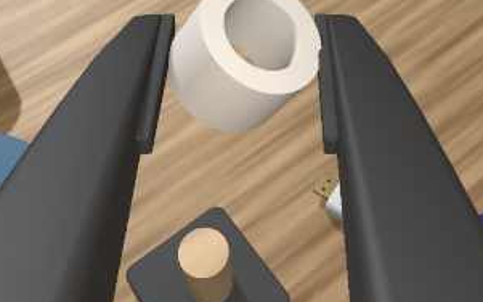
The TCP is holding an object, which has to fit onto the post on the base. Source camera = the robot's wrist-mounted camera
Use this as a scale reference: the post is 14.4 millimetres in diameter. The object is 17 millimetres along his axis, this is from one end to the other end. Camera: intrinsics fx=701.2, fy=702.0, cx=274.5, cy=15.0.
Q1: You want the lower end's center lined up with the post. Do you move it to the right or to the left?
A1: left
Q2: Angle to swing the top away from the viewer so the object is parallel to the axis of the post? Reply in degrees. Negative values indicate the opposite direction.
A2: +9
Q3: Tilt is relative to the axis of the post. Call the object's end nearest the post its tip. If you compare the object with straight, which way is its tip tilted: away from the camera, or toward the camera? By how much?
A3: Away from the camera, 9 degrees
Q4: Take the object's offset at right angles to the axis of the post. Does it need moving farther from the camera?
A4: No.
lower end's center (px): (224, 74)
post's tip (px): (203, 252)
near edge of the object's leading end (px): (231, 132)
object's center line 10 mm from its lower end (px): (246, 50)
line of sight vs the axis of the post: 20 deg
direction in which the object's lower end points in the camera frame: [-0.46, 0.51, 0.73]
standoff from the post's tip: 82.5 mm
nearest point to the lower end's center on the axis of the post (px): (168, 100)
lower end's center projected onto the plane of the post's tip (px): (240, 232)
